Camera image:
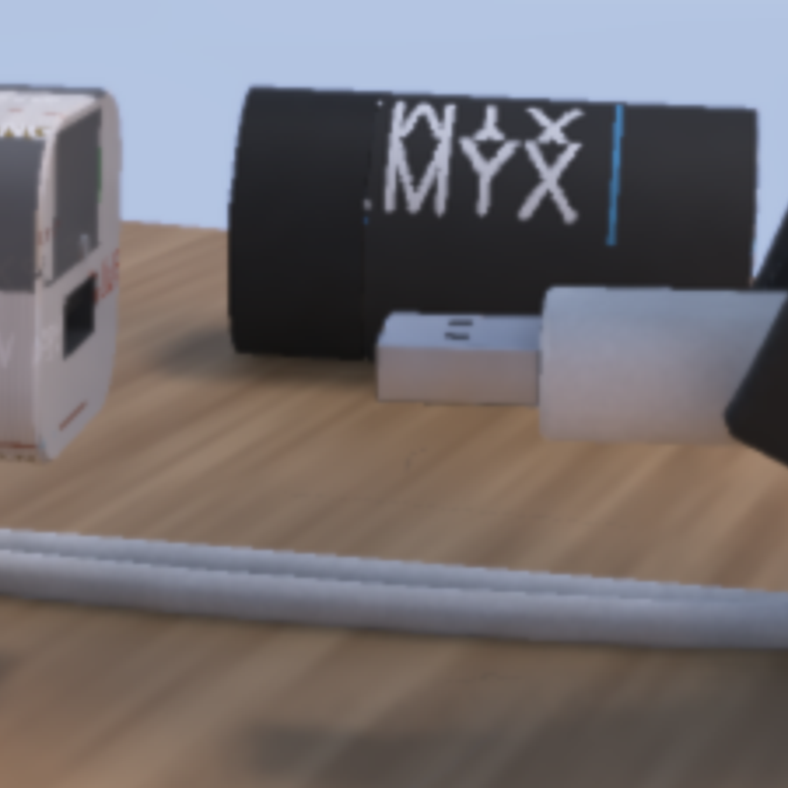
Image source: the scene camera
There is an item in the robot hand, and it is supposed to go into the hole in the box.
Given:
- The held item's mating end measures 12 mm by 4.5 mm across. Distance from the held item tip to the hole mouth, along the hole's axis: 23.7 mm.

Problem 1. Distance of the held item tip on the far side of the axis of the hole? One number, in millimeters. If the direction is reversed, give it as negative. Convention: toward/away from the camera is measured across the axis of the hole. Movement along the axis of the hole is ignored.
-2
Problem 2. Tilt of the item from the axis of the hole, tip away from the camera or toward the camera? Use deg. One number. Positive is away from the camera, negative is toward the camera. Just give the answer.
-1.2
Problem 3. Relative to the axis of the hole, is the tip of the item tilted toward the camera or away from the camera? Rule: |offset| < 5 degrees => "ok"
ok
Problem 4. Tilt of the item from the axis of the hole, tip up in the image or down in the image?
Down
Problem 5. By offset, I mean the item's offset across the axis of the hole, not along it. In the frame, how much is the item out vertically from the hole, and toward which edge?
2 mm, toward the bottom edge
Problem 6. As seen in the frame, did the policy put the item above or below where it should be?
Below
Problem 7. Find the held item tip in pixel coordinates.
(382, 356)
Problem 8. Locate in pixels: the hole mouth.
(79, 315)
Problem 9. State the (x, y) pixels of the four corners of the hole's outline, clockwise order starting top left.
(64, 297), (96, 270), (94, 332), (62, 362)
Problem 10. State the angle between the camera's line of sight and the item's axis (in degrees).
85.7 degrees
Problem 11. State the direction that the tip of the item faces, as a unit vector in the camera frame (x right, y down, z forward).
[-0.98, -0.03, 0.18]
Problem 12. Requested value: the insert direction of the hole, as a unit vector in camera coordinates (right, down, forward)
[-0.98, -0.07, 0.20]
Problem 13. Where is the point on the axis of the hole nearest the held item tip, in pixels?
(386, 335)
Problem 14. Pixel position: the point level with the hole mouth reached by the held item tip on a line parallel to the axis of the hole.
(73, 336)
